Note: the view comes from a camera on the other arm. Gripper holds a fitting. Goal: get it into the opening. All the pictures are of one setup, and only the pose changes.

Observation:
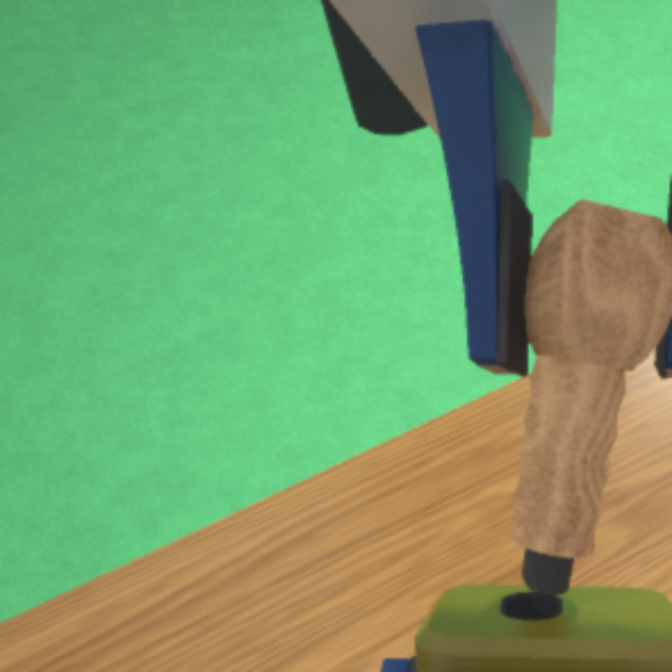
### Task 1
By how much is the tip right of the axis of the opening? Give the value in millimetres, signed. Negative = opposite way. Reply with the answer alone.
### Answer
1.8
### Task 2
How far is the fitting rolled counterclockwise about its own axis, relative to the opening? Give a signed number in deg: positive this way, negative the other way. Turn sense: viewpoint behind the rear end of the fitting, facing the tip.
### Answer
11.5
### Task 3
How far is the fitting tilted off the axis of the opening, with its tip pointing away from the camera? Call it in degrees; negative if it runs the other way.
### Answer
-0.1
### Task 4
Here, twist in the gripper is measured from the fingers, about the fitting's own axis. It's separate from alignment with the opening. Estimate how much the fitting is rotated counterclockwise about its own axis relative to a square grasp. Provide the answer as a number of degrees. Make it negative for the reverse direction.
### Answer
23.0
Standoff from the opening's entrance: 2.5 mm

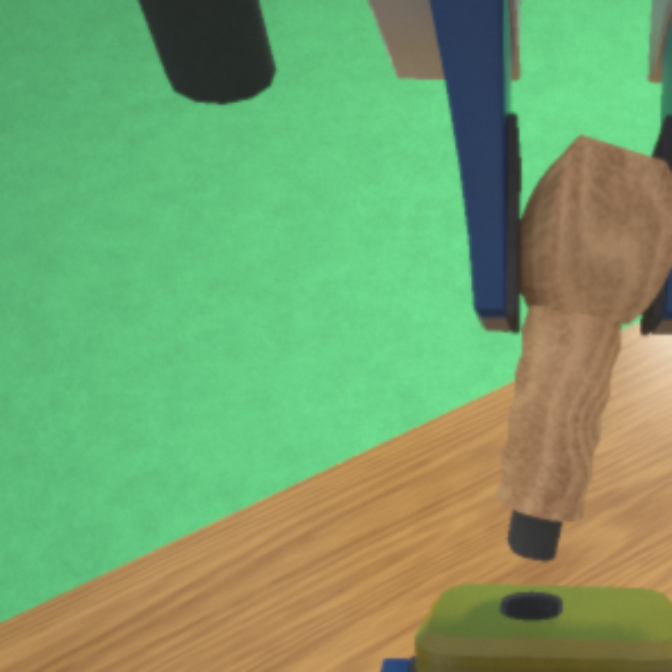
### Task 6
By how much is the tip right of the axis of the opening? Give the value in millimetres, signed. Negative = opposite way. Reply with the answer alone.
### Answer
-0.2
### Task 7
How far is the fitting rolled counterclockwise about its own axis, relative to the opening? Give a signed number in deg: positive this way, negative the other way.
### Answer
12.3
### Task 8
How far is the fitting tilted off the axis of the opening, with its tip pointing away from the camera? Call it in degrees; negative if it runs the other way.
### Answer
0.7
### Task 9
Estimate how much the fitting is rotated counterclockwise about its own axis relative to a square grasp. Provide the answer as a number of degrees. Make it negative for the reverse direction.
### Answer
11.2
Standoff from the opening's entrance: 7.9 mm

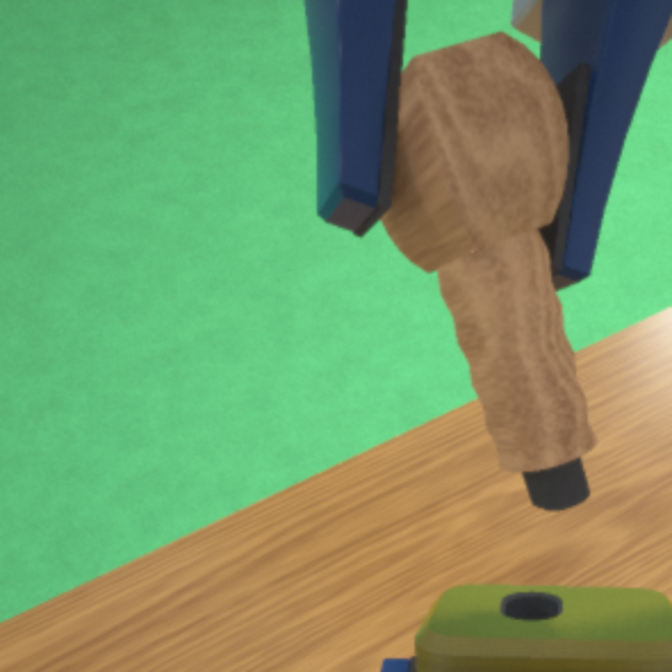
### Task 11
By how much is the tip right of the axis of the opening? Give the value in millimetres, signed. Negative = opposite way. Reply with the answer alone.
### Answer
4.0
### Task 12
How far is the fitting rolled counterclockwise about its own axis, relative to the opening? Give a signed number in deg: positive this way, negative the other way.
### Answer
27.6
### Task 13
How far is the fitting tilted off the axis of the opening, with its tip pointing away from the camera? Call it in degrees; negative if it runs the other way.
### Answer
6.7
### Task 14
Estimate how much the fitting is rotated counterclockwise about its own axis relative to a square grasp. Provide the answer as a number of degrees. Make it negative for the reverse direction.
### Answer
-1.3
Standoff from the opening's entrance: 15.3 mm

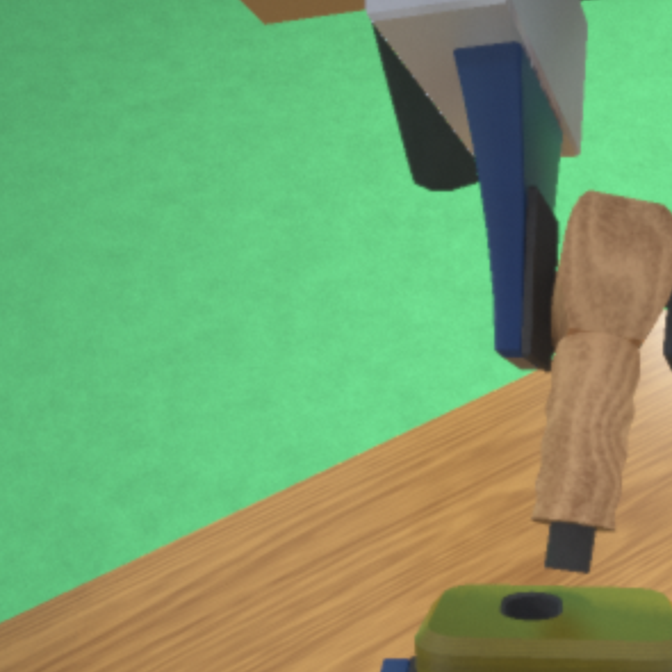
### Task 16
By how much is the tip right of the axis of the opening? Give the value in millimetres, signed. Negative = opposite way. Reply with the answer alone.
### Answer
5.0
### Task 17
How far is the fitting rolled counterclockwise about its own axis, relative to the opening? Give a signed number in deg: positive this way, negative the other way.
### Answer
3.4
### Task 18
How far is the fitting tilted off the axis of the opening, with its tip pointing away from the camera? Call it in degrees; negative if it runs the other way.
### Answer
-15.2
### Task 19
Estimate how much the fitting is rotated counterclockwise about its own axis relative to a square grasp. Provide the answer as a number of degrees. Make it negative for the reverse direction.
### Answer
18.9
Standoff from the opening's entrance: 4.8 mm

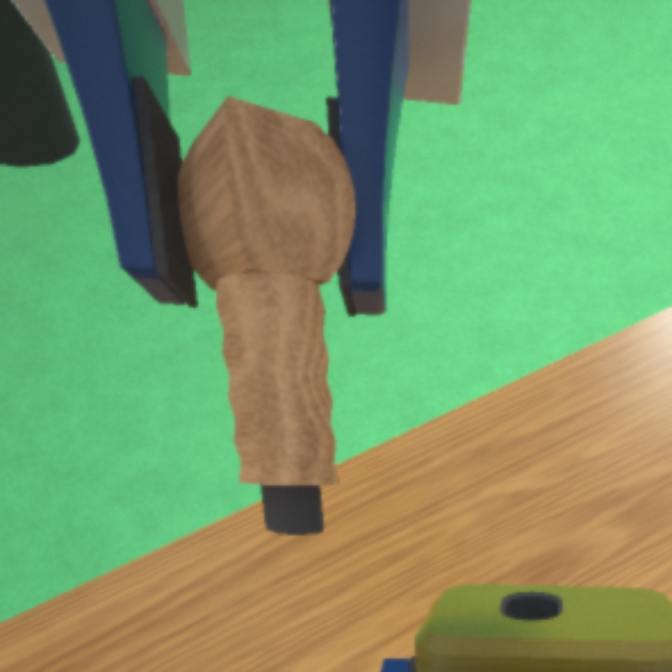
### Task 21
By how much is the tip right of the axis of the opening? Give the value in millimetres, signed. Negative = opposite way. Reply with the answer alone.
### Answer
-33.1
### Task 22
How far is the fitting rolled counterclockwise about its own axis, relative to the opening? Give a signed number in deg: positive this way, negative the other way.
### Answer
39.2
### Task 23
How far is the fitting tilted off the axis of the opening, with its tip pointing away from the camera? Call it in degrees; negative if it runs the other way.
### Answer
-5.9
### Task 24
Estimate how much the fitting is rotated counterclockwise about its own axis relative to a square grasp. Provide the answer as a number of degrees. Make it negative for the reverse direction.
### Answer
27.7
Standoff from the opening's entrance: 10.4 mm

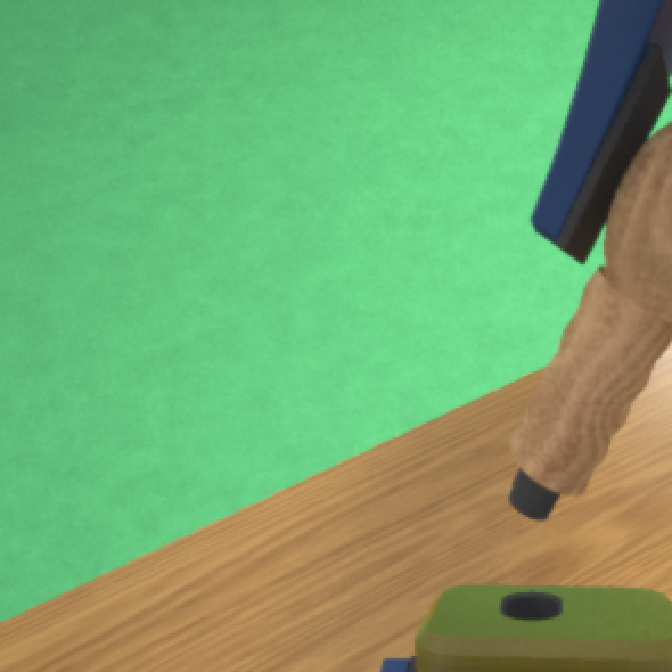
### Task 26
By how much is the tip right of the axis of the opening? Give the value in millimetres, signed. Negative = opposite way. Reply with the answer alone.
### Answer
-0.5
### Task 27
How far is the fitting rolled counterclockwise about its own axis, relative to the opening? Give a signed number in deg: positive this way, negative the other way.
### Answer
1.6
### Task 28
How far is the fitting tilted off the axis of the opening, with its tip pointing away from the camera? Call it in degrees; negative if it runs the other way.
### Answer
15.7
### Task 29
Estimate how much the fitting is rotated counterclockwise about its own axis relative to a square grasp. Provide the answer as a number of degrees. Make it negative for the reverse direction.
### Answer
17.4
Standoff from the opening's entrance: 13.8 mm

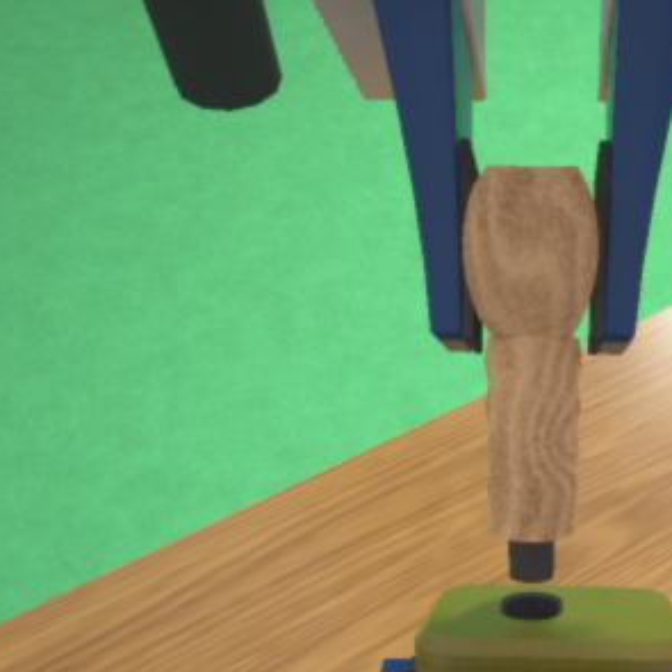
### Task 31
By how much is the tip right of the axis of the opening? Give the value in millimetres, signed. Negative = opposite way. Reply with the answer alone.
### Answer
0.0
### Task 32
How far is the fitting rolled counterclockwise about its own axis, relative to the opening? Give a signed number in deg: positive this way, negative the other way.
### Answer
0.0
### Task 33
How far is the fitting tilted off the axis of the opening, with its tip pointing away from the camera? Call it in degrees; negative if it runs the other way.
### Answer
0.0
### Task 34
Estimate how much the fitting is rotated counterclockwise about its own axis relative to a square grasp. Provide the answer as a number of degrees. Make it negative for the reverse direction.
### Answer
0.0
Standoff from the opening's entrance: 4.9 mm
